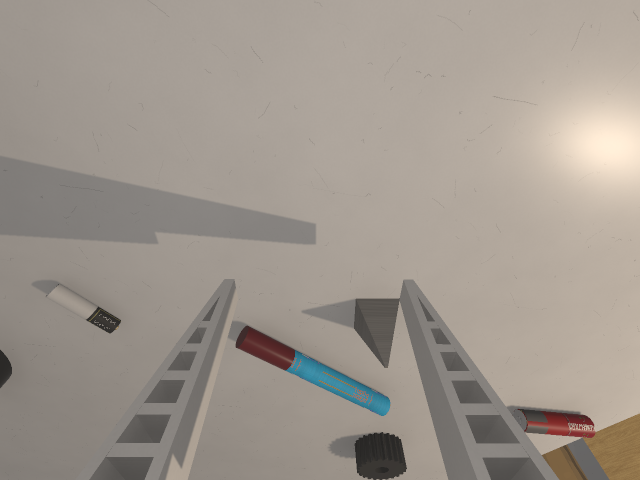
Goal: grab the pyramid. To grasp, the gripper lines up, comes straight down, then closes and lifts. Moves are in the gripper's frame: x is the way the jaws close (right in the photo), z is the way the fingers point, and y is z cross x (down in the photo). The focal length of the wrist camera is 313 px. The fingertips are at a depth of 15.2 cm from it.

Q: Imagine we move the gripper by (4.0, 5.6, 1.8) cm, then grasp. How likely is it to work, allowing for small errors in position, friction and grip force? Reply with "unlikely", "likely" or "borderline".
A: likely

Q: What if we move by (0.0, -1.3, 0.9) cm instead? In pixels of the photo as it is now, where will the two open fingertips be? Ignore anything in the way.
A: (236, 256) and (401, 256)

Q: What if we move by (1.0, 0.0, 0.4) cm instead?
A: (258, 284) and (419, 284)

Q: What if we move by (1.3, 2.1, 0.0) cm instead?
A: (267, 319) and (420, 320)

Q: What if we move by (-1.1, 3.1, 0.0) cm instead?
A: (224, 331) and (372, 332)
